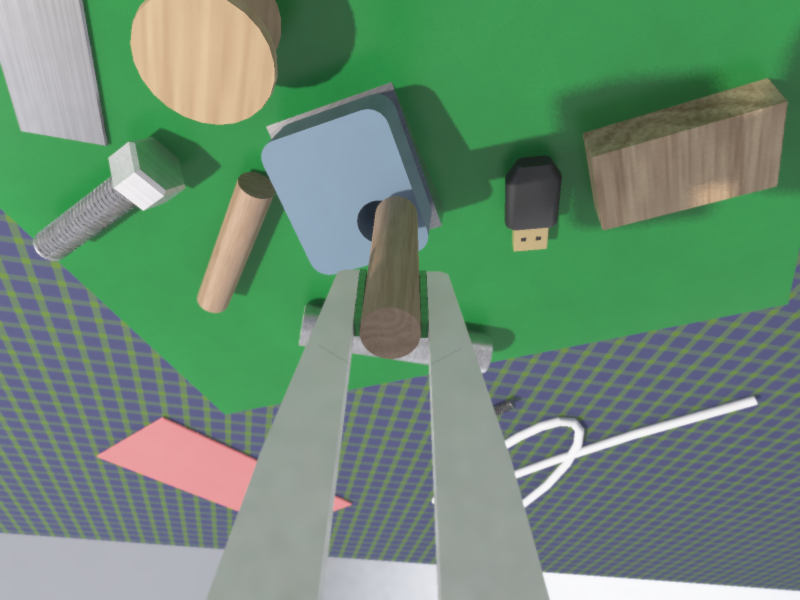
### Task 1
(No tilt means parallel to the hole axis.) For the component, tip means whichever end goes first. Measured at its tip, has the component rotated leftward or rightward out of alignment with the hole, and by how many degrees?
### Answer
Leftward, 4.4°
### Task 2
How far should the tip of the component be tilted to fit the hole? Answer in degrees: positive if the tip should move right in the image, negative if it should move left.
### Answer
+4.4°
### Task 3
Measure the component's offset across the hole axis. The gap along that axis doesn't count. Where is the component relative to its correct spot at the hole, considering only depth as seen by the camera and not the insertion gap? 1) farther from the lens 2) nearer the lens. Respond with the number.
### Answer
2
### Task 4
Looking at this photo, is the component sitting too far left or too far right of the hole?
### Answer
It's sitting too far right.
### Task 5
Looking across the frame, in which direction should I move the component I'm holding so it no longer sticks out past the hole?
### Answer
To the left.
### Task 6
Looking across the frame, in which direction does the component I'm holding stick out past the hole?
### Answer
To the right.
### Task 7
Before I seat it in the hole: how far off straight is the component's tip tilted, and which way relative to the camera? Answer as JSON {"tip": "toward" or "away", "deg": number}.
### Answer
{"tip": "away", "deg": 3.7}
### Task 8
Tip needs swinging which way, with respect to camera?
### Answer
Toward the camera.
